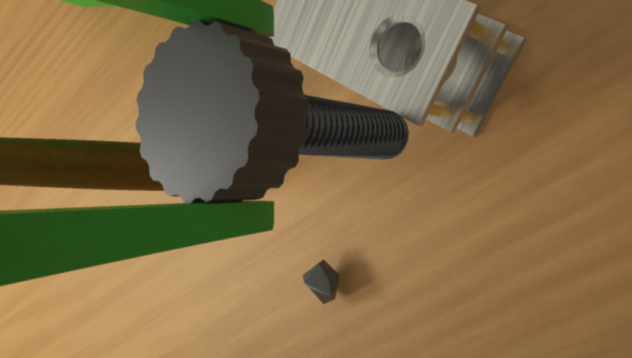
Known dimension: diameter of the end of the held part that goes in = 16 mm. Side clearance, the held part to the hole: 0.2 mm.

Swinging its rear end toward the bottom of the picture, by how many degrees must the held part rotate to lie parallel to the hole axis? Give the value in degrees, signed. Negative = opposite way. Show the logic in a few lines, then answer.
Tip at (387, 135)
50 mm back along its center line: (288, 123)
If it were straight, that would be at (290, 120)
The difference has a component of 3.9 px toward the bottom of the picture
At about 3.96 px/mm, that's 3.9 / 3.96 = 1.0 mm
Its rear end leans asin(1.0 / 50) = 1° that way, so its tip points toward the top of the picture
Final answer: -1

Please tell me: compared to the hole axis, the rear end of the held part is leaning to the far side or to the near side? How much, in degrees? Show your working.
If it were straight, the held part would be seen about 30° from end-on
It's seen about 30° from end-on
Its rear end leans 30 - 30 = 0°
Final answer: 0°

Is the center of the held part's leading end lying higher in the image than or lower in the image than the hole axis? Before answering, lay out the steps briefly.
Tip at (387, 135), hole at (396, 45)
Gap along the axis ≈ 2.3 mm
Pushed straight in, it lands at (391, 135)
Its miss has a component of 87.9 px toward the bottom of the picture
Scale that way ≈ 3.15 px/mm
Offset = 87.9 / 3.15 = 27.9 mm
Final answer: lower
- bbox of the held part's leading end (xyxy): [368, 112, 407, 157]
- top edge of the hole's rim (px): (403, 20)
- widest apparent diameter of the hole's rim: 52 px
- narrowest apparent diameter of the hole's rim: 43 px
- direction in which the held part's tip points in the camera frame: [0.60, 0.00, 0.80]
